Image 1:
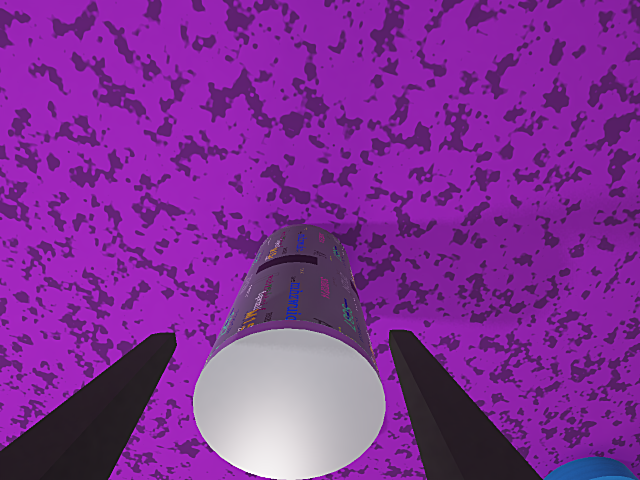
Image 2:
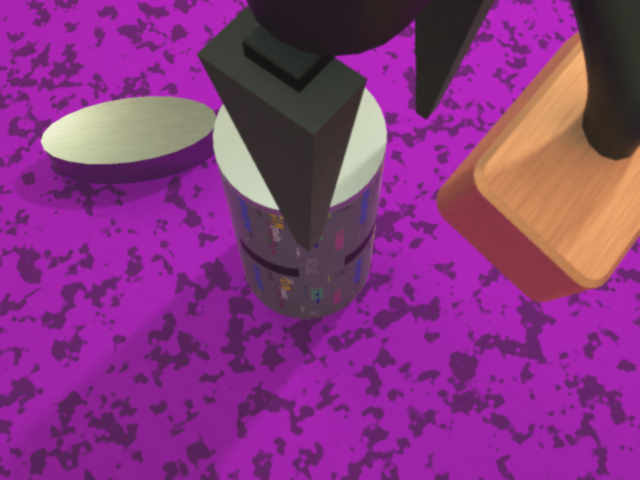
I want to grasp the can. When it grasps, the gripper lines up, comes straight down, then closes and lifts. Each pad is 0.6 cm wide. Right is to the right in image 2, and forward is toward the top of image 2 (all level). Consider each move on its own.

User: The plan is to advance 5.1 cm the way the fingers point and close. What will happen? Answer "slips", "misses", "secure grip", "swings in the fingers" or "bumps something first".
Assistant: slips

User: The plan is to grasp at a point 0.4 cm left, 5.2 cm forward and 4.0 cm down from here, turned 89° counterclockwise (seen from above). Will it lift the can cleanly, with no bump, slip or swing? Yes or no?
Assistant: No

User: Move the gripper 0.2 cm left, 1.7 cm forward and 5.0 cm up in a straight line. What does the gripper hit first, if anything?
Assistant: Nothing
